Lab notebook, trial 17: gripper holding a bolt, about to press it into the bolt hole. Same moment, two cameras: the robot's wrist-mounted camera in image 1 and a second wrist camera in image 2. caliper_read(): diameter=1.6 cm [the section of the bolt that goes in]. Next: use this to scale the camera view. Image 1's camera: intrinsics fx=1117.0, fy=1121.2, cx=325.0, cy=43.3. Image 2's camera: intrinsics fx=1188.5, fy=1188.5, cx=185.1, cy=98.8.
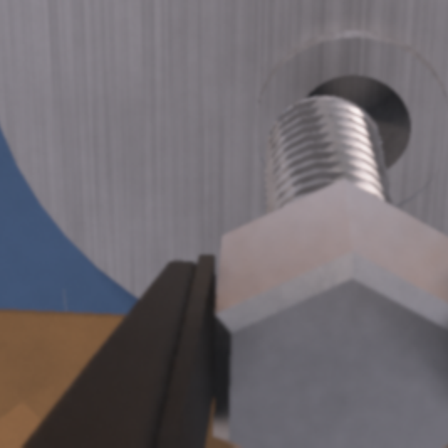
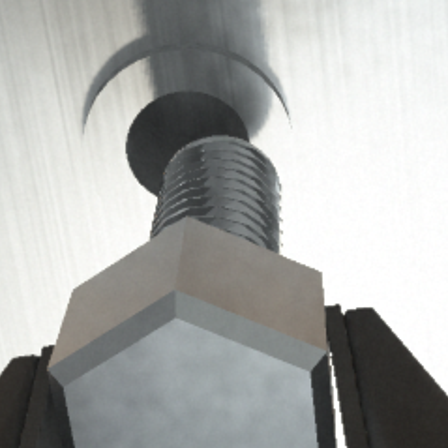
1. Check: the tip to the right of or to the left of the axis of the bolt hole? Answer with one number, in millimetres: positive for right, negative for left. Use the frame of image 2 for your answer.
4.5
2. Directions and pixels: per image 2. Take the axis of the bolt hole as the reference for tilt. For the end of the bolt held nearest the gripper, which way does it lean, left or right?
left
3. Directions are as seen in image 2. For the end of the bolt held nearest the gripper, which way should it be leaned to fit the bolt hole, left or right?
right
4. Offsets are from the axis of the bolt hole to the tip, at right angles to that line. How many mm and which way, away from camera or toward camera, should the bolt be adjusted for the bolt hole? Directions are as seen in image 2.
1.3 mm toward the camera.
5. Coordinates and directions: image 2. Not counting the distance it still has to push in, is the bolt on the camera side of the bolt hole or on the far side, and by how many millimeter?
On the far side, 1.3 mm.
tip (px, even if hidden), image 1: [323, 145]
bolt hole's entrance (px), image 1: [353, 128]
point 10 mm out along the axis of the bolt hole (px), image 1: [353, 160]
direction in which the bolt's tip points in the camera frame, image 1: [-0.04, -0.37, 0.93]
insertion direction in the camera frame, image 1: [0.02, -0.37, 0.93]
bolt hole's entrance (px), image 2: [187, 149]
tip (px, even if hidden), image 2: [221, 189]
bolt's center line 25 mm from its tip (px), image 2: [210, 289]
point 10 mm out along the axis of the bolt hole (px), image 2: [186, 180]
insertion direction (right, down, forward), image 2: [0.02, -0.37, 0.93]
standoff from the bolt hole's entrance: 9.8 mm
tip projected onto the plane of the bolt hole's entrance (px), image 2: [220, 157]
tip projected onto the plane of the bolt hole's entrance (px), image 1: [324, 115]
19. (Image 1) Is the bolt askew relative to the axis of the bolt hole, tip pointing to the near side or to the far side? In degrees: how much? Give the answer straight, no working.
0°
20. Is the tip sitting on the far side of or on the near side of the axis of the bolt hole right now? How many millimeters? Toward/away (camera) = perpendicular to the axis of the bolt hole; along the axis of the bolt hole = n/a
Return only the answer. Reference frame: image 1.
2.0 mm to the near side
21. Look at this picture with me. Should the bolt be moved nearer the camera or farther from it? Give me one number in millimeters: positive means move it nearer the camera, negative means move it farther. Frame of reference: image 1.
-2.0 mm
